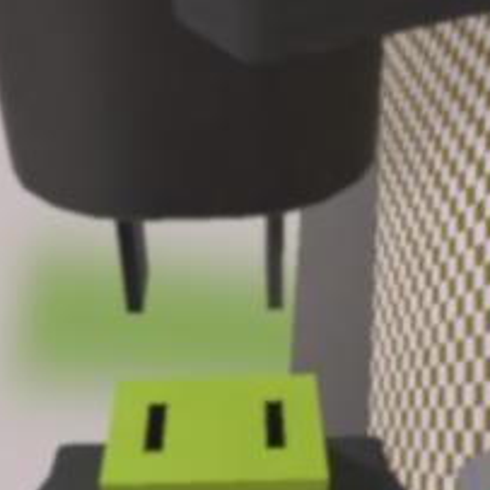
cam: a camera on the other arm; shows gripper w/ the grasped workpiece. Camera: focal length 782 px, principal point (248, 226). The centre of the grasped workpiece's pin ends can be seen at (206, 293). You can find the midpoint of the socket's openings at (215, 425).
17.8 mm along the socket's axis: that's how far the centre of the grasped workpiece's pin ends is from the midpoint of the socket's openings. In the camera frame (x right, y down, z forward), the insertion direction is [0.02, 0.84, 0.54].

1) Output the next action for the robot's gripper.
It's lined up and straight, so guide it straight in.

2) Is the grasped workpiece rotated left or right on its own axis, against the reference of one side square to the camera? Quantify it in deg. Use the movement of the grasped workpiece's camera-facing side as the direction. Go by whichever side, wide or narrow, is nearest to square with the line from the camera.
Left, 4°

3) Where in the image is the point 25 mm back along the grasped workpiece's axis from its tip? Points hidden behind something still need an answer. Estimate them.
(191, 35)

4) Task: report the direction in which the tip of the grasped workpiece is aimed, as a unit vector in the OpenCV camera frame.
[0.02, 0.84, 0.54]

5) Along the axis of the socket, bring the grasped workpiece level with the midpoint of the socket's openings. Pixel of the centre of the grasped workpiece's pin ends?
(213, 426)

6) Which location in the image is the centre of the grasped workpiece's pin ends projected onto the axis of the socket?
(207, 292)
